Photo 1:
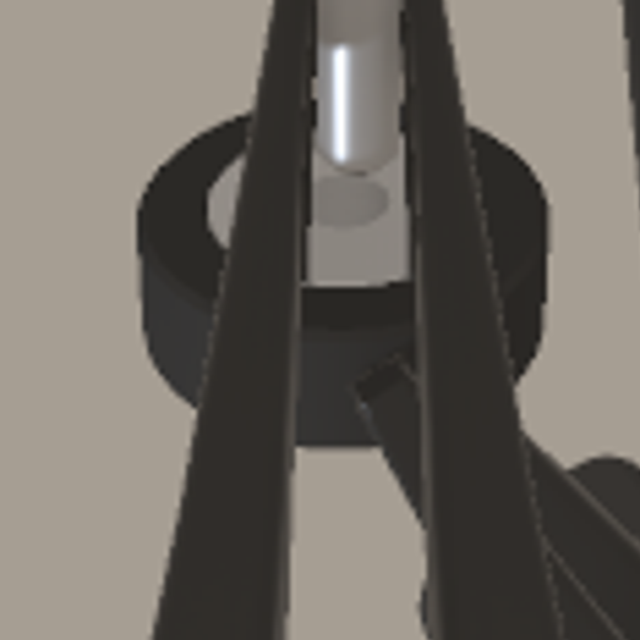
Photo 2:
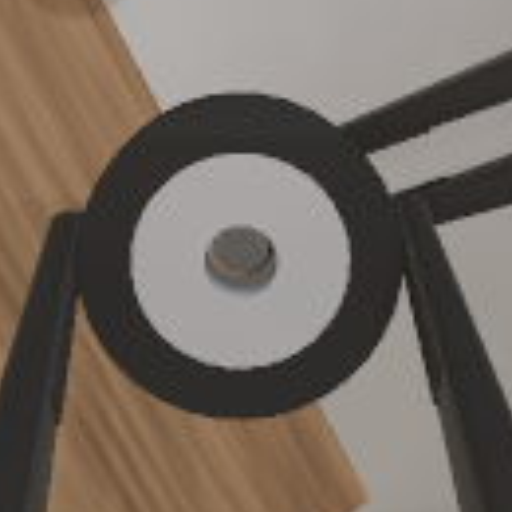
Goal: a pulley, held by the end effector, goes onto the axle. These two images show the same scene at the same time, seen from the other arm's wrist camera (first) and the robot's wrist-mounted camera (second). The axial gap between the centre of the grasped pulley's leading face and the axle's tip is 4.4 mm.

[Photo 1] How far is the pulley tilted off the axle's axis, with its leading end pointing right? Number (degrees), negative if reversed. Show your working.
Leading end at (344, 200)
10 mm back along its center line: (344, 282)
If it were straight, that would be at (344, 282)
The difference has a component of 0.0 px left
At about 9.64 px/mm, that's 0.0 / 9.64 = 0.0 mm
Its rear end leans asin(0.0 / 10) = 0° that way
So: 0
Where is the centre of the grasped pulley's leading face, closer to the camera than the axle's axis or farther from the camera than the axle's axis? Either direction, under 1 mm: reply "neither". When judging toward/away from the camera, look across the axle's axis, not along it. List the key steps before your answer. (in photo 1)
Leading end at (344, 200), axle at (358, 161)
Gap along the axis ≈ 4.4 mm
Pushed straight on, it lands at (343, 163)
Its miss has a component of 2.5 px closer to the camera
Scale that way ≈ 5.57 px/mm
Offset = 2.5 / 5.57 = 0.4 mm
So: neither
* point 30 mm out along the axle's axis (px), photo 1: (358, 400)
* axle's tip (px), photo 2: (240, 247)
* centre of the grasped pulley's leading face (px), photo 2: (239, 242)
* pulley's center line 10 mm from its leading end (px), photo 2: (240, 257)
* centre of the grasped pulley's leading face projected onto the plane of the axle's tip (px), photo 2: (239, 236)
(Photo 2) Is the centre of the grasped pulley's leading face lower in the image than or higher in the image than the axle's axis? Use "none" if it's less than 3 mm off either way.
none
